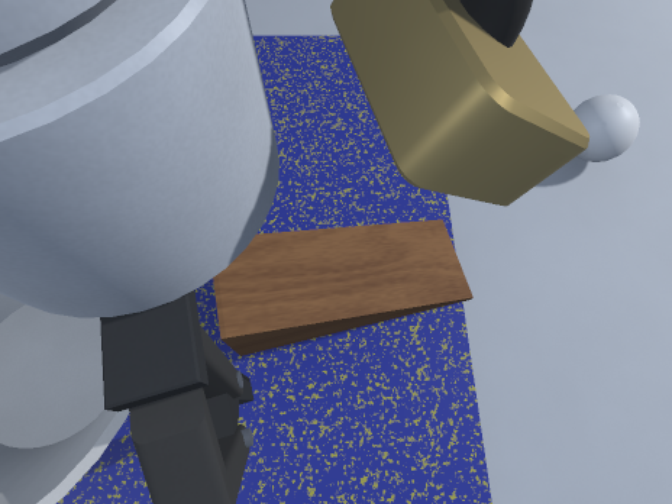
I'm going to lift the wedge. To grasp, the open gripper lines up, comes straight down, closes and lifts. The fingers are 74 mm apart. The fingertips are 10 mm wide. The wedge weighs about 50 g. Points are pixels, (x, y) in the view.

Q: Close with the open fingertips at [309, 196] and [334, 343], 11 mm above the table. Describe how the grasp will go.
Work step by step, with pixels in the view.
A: Way in: clear.
The fingers overlap it by 12 mm from their tips.
Width at the pads: 42 mm
Once gripped, the pads press on it head-on.
Weight: about 50 g
Center of mass: [316, 282], 3 mm horizontally from the middle of where it's gripped
The pads can hold that.
Answer: It's held firmly, and lifts cleanly.
